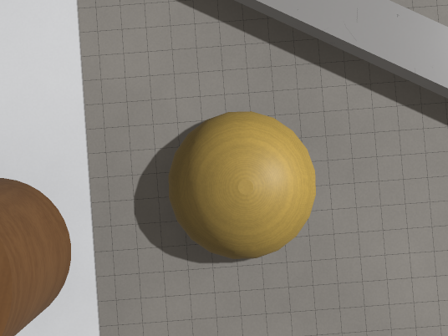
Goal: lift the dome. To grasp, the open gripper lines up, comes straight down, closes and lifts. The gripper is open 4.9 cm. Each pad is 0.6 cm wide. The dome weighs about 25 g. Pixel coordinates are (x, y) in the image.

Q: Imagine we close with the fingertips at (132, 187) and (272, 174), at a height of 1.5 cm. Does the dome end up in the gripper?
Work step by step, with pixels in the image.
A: Way in: a finger hits the dome at (276, 180).
Answer: No.
